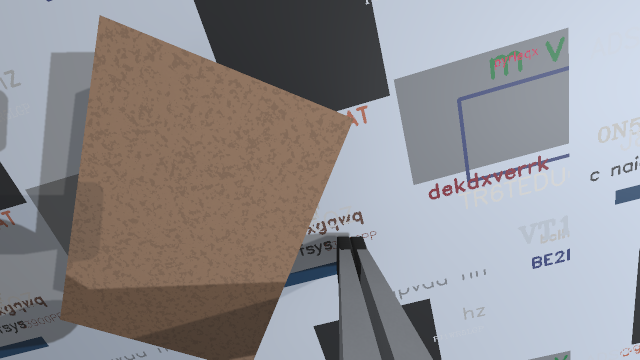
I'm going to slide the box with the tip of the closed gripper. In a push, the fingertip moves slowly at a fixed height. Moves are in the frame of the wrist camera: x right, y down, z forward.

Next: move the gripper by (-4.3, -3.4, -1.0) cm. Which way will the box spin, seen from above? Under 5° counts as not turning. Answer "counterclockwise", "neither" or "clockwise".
counterclockwise

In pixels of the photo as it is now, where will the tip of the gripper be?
(262, 187)

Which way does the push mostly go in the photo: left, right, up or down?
left

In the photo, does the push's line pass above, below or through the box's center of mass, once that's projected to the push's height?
Above it
